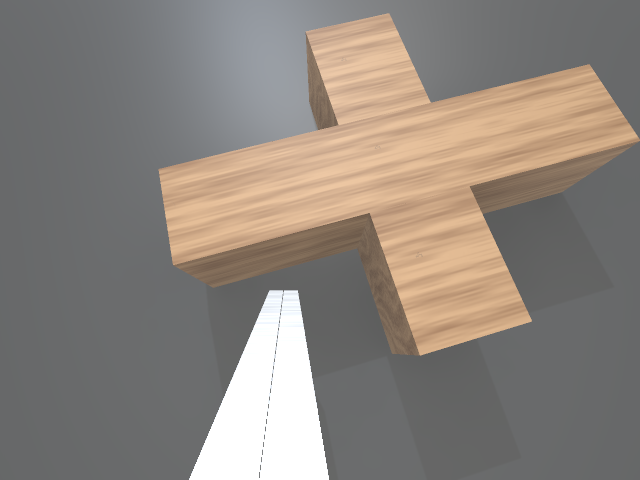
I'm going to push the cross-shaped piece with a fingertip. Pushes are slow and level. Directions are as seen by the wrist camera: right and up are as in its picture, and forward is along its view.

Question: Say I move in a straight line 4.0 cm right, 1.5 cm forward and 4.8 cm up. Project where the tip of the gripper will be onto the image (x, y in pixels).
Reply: [414, 149]

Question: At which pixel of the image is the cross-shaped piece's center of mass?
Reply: [390, 182]

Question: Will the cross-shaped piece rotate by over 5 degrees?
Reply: No

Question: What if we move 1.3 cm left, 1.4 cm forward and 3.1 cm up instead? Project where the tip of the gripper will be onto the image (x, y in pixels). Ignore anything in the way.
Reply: [248, 199]
